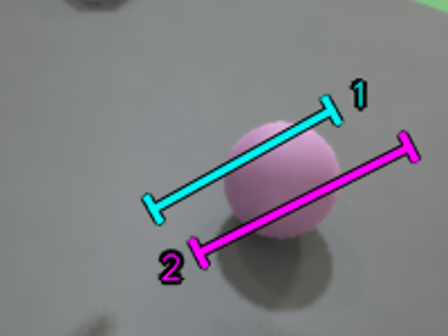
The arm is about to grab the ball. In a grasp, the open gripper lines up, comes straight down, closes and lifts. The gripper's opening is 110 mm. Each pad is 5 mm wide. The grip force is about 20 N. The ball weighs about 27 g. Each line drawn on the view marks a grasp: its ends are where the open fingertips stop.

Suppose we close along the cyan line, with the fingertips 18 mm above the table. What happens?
A finger catches its edge, and pushes it aside.
